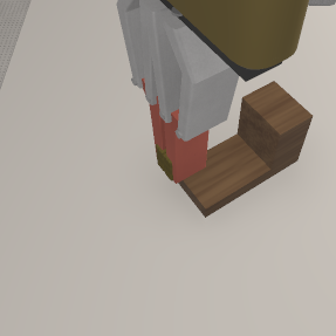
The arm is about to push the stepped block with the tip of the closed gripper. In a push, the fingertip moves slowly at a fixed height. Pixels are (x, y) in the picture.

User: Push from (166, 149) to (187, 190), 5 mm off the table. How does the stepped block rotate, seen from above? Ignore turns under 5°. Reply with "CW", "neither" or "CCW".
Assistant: CCW
